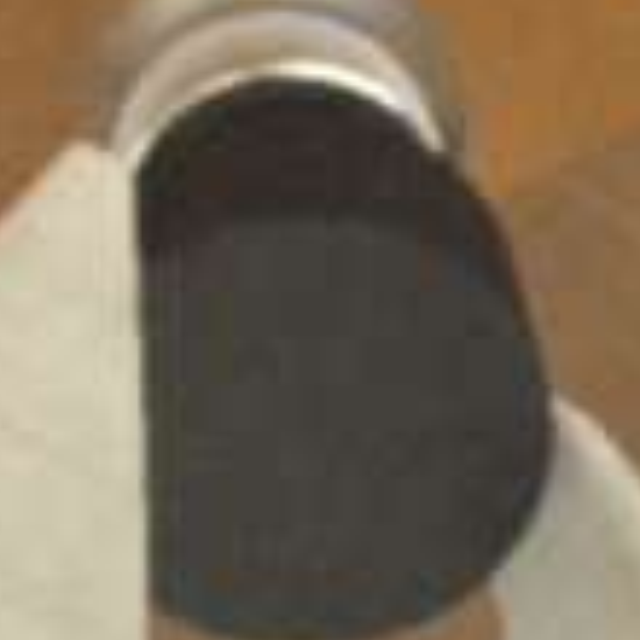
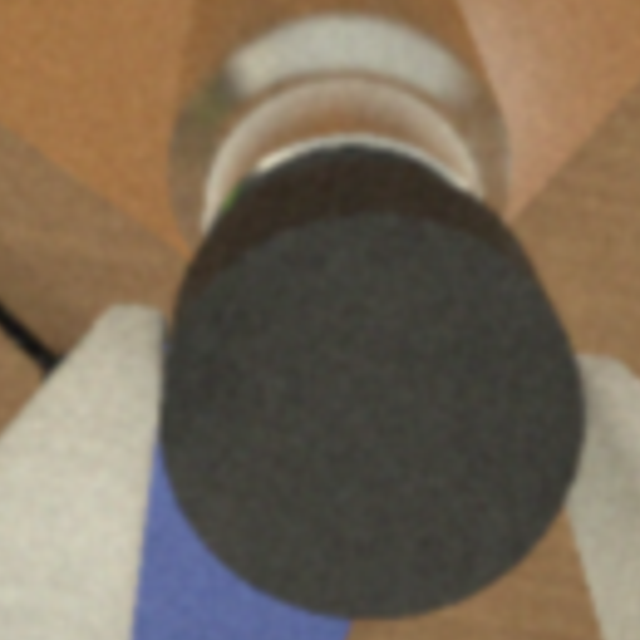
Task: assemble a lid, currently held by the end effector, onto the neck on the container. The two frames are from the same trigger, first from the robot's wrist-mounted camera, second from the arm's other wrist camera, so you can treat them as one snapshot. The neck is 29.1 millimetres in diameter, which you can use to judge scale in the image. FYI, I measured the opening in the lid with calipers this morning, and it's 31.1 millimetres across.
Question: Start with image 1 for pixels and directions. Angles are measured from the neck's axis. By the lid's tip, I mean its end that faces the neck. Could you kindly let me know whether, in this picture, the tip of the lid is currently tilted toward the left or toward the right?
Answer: The tip is tilted toward the right.
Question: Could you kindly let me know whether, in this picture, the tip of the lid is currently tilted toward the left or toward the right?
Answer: The tip is tilted toward the right.
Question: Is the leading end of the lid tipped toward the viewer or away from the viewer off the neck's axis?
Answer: toward
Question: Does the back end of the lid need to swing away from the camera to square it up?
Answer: No
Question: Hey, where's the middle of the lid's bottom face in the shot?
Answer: (295, 309)
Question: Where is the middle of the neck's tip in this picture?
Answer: (287, 235)
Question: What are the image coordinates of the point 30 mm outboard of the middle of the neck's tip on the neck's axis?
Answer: (321, 412)
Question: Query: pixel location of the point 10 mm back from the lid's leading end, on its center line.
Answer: (299, 385)
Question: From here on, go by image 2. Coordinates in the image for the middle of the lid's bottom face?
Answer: (359, 341)
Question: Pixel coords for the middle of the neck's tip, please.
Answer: (350, 277)
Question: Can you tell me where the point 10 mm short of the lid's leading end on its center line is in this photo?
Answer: (366, 387)
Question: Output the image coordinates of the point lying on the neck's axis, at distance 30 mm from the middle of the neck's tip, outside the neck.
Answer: (368, 452)
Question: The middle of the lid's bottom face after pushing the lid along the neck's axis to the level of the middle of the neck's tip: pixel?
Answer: (352, 273)
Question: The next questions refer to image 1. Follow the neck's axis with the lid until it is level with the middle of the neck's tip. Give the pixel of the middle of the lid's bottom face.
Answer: (282, 239)
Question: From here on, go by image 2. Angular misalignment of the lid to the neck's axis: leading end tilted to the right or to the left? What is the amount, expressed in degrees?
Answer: 0.8° left
